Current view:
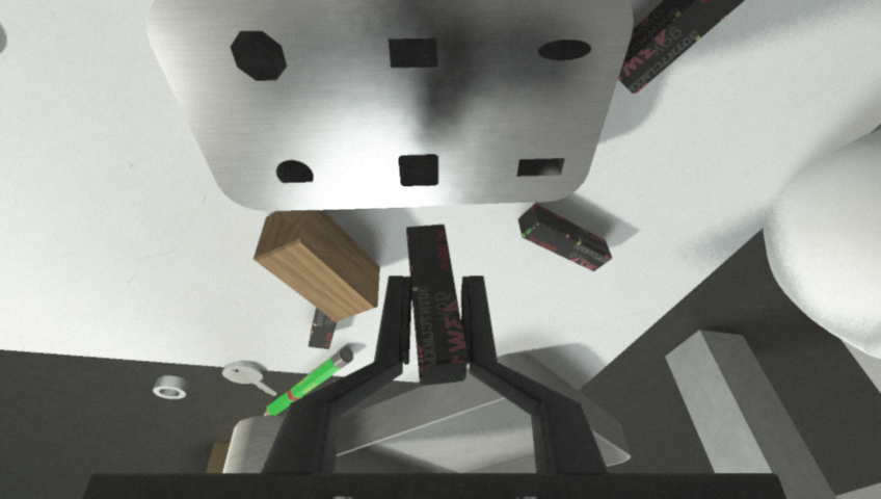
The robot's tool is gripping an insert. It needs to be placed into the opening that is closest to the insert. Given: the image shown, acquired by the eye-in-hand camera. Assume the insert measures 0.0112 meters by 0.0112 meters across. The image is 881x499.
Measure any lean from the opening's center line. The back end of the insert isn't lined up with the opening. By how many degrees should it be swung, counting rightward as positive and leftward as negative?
-4°
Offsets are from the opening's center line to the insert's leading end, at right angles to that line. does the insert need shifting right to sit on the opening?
no
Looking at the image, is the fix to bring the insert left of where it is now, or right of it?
The fix is to bring it left.
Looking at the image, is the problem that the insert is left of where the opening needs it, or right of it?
It's right of it.
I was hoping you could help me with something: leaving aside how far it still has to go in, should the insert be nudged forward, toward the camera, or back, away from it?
forward
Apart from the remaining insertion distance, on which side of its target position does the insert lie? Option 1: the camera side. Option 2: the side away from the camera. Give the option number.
2
